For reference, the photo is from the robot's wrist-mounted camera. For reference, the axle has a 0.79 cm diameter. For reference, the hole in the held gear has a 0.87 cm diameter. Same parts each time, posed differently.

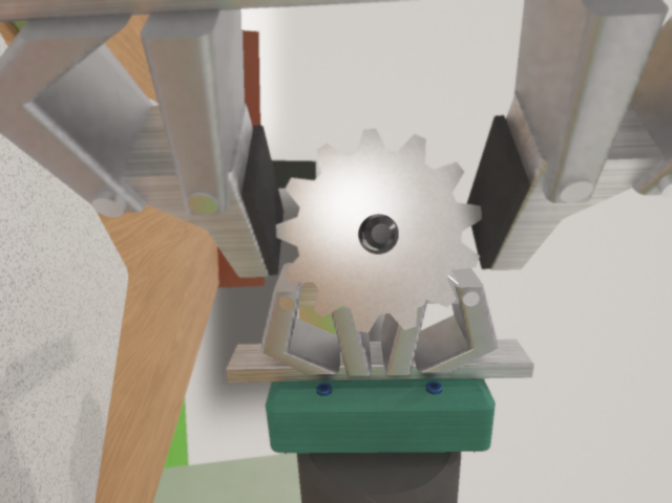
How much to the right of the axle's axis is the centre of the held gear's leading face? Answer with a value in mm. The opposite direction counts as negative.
-1.2
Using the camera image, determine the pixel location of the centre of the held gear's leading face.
[376, 230]
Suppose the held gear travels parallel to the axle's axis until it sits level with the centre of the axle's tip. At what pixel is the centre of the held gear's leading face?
[376, 230]

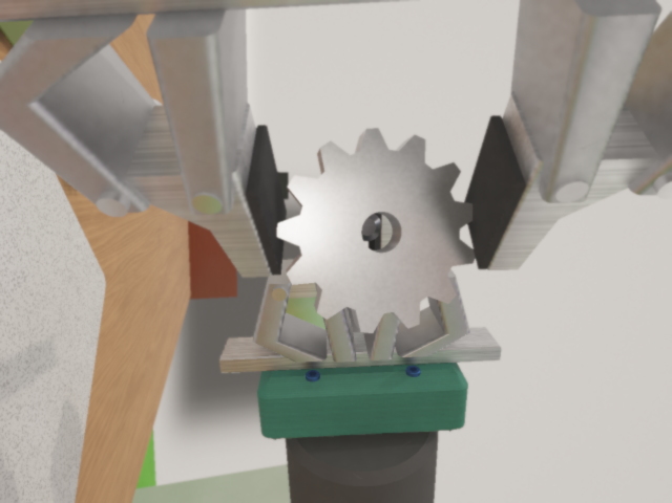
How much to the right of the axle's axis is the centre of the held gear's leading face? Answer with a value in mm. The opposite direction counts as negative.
0.0
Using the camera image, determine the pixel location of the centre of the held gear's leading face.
[373, 231]
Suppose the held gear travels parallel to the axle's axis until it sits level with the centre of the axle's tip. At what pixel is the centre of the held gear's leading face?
[367, 228]

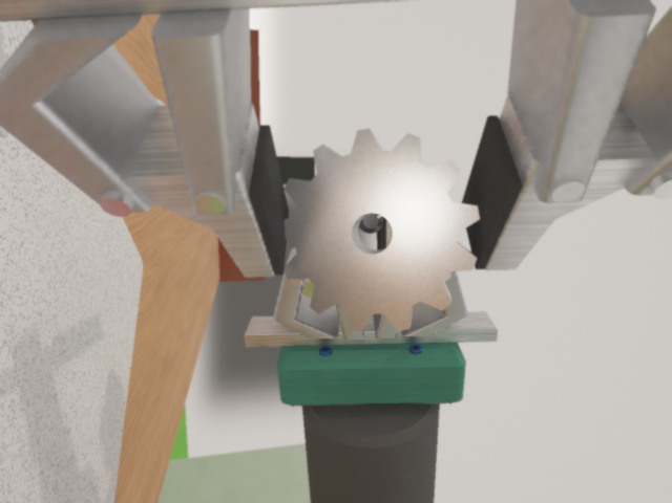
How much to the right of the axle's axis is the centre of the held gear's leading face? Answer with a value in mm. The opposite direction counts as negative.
0.0
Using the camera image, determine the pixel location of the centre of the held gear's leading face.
[376, 231]
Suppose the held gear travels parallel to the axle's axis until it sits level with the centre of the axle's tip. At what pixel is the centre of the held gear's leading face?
[370, 221]

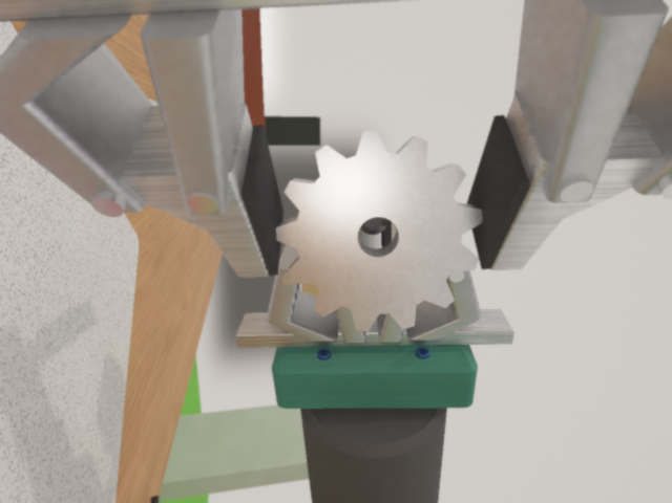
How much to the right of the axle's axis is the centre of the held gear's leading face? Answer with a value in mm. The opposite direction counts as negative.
0.3
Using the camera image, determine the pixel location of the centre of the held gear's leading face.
[376, 230]
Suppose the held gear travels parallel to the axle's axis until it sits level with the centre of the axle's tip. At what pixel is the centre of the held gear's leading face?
[374, 221]

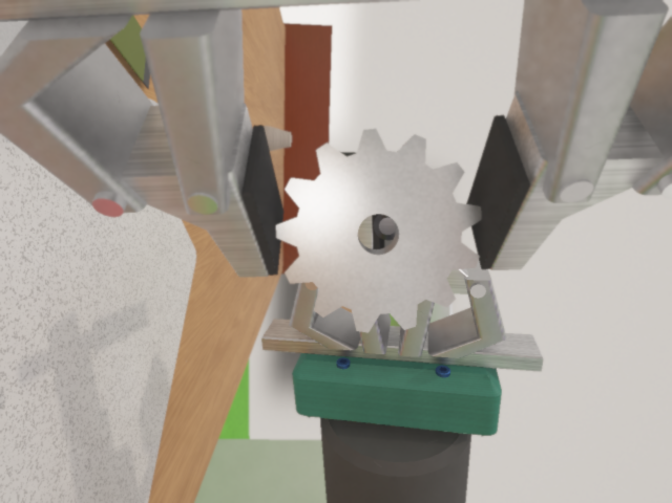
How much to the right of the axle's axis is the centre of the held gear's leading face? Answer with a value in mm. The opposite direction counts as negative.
-1.3
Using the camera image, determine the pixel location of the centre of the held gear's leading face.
[376, 230]
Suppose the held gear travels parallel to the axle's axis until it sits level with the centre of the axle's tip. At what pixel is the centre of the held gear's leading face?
[382, 224]

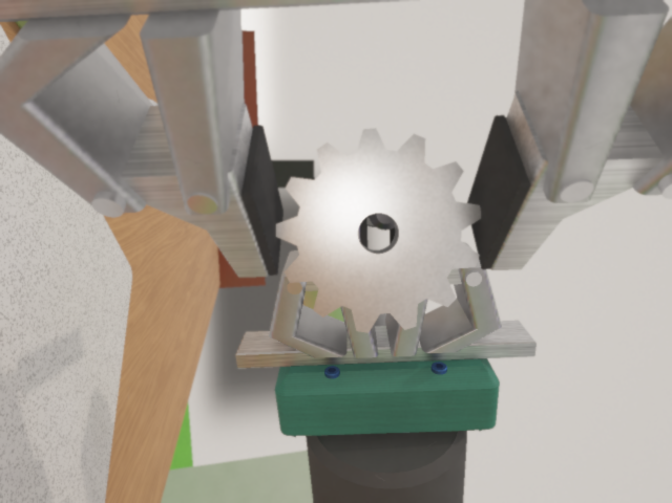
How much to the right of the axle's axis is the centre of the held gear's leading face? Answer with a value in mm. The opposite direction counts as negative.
-2.6
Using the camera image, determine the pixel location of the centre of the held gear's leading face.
[376, 231]
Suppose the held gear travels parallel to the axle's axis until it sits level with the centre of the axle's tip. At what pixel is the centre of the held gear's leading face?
[374, 229]

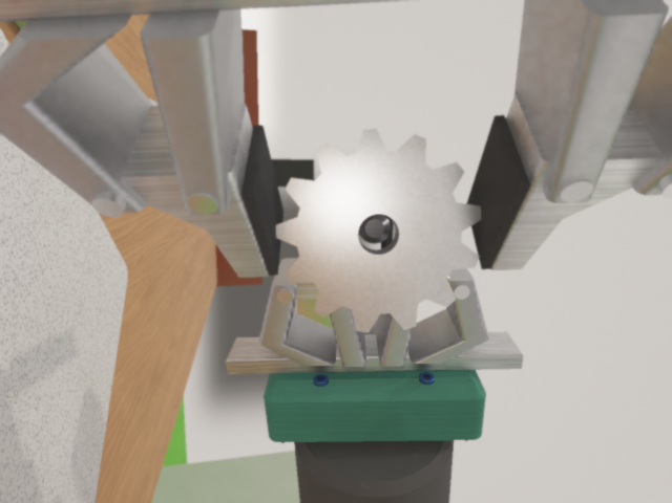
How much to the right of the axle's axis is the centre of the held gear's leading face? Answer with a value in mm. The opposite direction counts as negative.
0.0
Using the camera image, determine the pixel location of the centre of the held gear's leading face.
[376, 230]
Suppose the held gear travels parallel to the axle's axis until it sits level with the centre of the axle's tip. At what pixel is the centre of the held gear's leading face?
[374, 228]

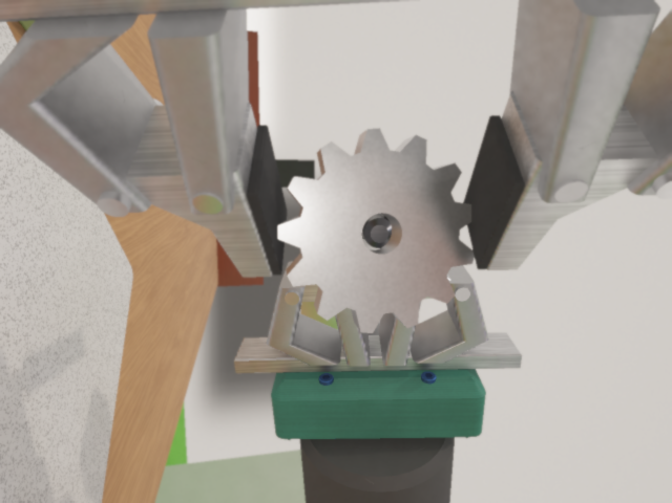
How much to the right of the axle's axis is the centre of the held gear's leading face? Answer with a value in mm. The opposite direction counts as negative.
-2.2
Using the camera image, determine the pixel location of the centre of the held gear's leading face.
[373, 231]
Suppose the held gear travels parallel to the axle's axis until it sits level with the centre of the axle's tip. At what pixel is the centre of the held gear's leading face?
[371, 227]
